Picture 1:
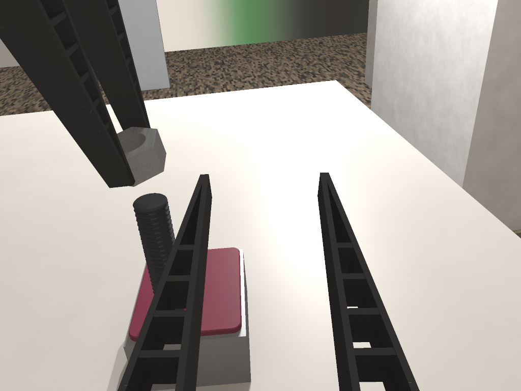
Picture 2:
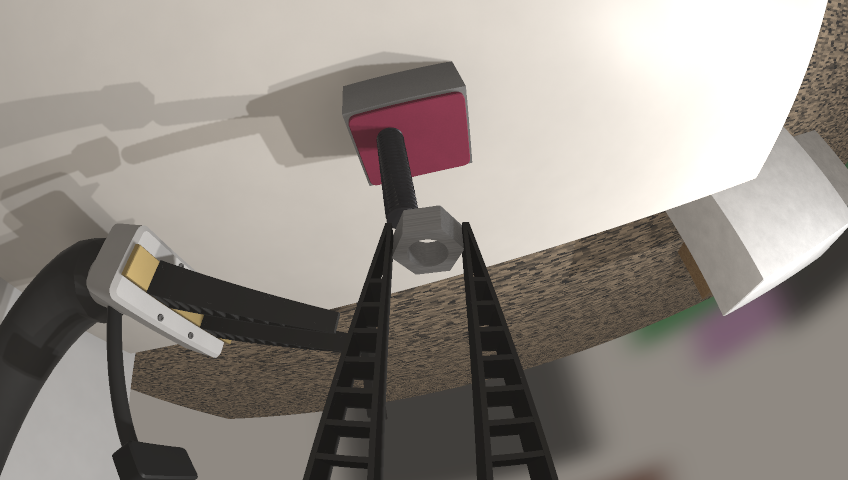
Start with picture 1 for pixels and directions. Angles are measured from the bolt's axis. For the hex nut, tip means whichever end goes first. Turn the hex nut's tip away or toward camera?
toward

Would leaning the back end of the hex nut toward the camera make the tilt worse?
Yes

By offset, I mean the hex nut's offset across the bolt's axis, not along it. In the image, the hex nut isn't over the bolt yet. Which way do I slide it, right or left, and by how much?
Right, 2.0 mm

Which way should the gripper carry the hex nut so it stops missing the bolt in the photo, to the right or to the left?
It should carry it to the right.

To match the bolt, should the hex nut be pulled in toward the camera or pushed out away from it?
Pulled in

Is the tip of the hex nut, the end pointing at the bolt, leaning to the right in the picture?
Yes
